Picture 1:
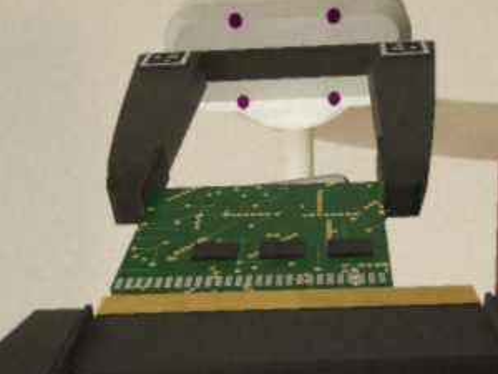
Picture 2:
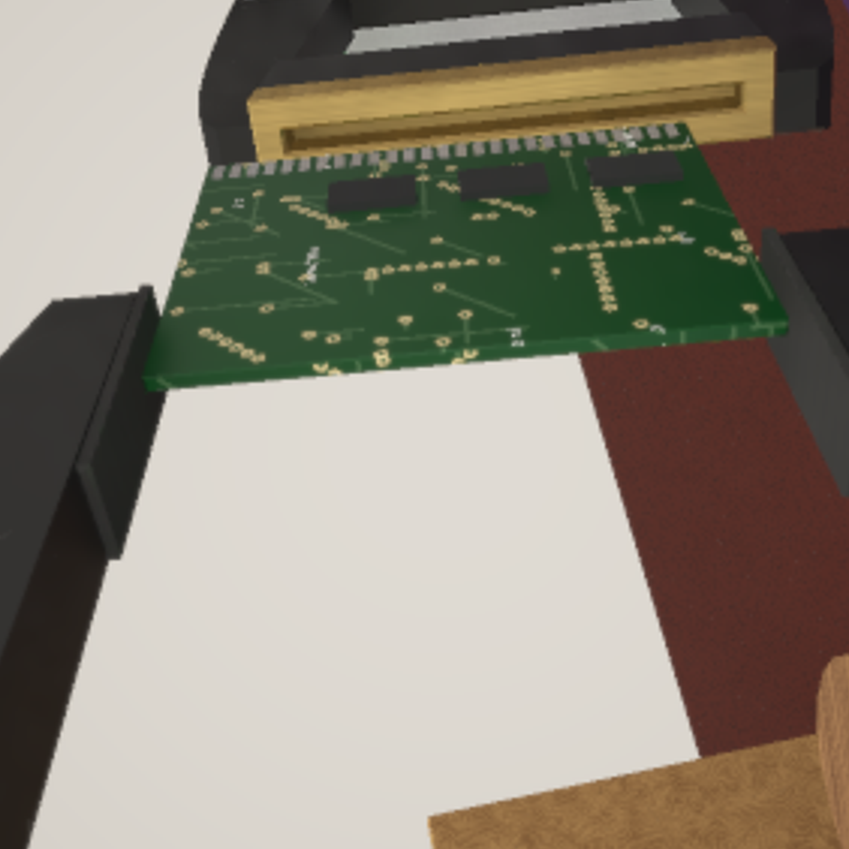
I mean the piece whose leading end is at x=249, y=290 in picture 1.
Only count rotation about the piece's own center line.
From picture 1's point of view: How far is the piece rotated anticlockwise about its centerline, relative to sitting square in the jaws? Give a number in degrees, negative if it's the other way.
0

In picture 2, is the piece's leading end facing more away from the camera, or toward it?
Away

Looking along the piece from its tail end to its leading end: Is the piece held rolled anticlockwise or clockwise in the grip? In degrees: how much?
0 degrees
